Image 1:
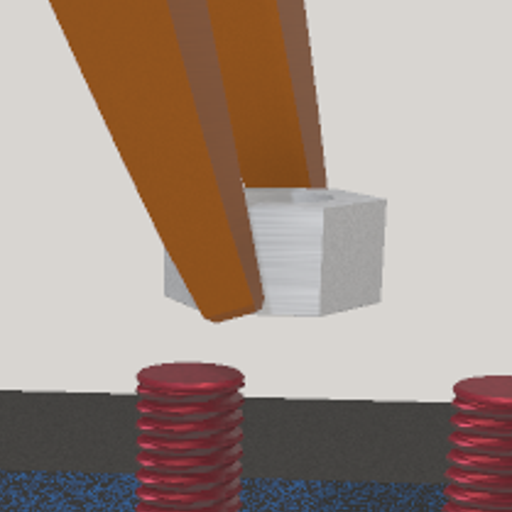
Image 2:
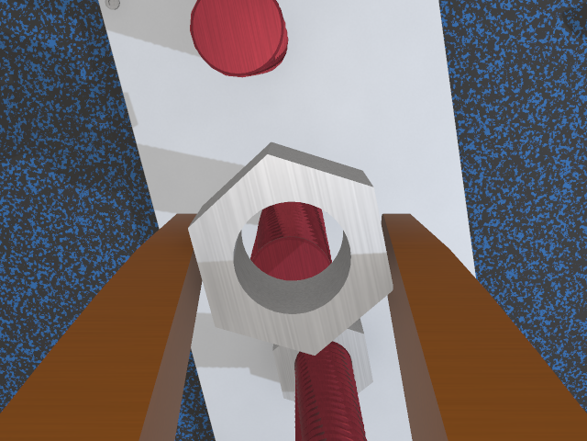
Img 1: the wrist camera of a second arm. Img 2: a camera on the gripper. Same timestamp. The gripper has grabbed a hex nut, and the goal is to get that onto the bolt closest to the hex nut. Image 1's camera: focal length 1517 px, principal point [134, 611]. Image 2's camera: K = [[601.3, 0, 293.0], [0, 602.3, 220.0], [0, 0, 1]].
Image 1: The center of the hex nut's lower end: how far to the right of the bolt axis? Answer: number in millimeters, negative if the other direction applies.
16.4
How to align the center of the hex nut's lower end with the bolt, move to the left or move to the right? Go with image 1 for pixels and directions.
left
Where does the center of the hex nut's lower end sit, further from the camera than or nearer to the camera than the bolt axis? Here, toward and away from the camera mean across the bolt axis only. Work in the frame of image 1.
nearer
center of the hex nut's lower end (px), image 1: [270, 299]
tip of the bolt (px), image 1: [190, 372]
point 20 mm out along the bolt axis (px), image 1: [191, 277]
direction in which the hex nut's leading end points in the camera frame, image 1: [0.00, 0.93, 0.36]
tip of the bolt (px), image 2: [290, 278]
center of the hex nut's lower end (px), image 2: [292, 232]
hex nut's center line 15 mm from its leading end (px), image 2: [292, 251]
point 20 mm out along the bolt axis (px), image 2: [290, 306]
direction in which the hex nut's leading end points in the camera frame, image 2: [0.00, -0.25, 0.97]
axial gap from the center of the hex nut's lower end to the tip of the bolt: 16.7 mm
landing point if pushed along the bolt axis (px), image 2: [292, 215]
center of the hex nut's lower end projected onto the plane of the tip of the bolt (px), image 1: [268, 379]
